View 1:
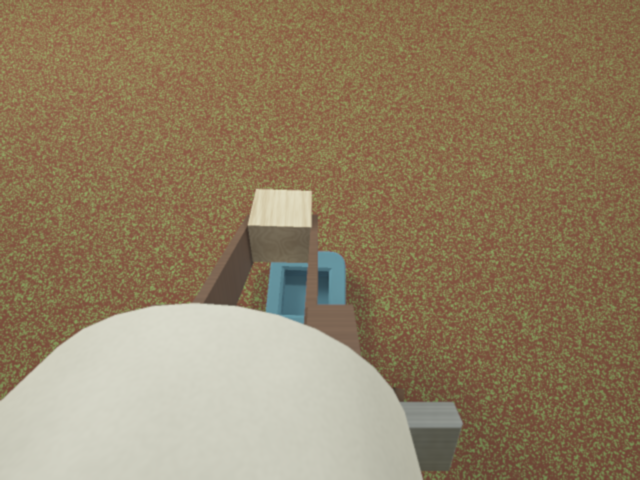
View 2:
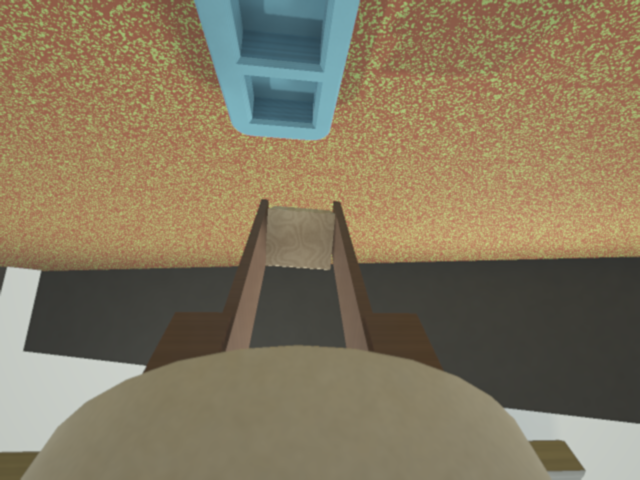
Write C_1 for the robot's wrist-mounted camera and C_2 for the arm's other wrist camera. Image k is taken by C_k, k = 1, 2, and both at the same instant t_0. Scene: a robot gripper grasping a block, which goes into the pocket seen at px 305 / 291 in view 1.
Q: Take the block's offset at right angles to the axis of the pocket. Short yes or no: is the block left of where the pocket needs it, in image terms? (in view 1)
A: Yes
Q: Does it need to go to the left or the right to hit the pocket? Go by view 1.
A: right
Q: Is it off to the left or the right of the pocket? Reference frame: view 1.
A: left
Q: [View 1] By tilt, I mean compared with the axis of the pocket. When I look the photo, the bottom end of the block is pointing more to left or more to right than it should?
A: left
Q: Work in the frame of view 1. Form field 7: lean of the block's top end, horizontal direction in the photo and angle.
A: Right, 5°
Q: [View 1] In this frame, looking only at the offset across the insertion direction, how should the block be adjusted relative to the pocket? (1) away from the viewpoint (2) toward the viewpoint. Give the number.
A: 2
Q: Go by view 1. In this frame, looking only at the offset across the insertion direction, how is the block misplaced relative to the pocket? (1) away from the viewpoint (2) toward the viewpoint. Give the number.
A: 1
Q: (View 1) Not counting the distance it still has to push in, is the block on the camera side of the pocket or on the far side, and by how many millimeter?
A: On the far side, 16.8 mm.
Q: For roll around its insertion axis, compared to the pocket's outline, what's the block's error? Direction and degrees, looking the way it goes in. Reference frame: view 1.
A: Counterclockwise 2°
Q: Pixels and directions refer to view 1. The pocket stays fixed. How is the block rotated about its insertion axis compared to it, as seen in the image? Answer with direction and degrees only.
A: counterclockwise 2 degrees
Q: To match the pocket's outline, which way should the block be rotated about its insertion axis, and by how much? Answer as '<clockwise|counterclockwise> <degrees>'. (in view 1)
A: clockwise 2
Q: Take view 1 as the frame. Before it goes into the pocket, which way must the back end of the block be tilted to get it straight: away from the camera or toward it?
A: The back end must be tilted 21° toward the camera.
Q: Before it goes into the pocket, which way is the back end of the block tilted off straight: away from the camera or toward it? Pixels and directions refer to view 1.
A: The back end is tilted 21° away from the camera.
